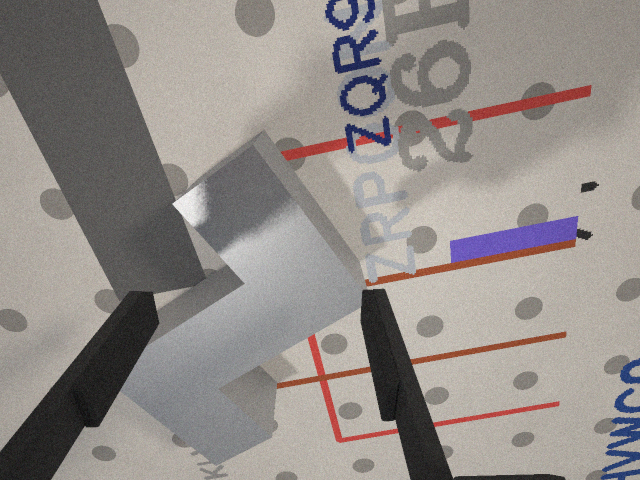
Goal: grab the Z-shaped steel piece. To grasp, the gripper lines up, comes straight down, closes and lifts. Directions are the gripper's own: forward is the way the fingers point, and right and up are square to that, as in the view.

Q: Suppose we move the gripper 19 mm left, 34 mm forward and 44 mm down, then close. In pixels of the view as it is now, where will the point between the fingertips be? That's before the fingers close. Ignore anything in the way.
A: [225, 352]

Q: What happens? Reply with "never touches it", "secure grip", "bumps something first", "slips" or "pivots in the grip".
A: bumps something first

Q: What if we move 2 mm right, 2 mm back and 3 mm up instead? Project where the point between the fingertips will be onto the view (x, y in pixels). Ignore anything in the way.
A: [268, 299]

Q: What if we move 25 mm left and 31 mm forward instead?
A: [192, 250]

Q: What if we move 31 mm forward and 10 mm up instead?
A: [269, 219]

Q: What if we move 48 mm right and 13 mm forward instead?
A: [439, 277]
